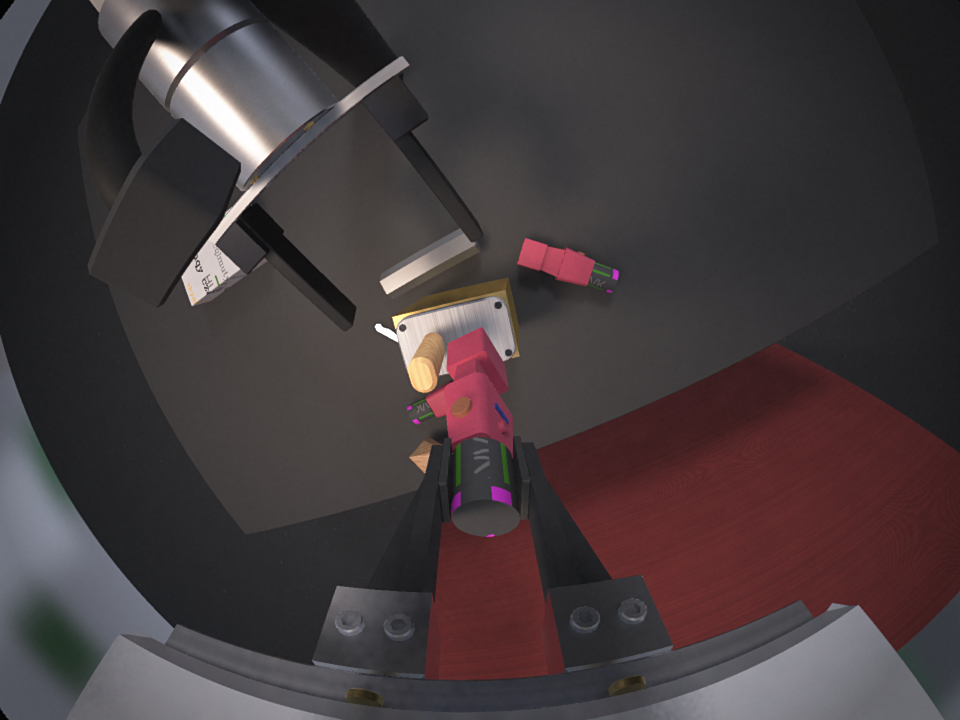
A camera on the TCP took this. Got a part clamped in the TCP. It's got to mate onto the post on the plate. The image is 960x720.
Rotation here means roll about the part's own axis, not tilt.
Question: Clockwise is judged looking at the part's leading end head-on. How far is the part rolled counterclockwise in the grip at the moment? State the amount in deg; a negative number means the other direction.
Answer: -27

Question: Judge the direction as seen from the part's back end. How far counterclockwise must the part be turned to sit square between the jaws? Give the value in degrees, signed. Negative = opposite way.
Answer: -27
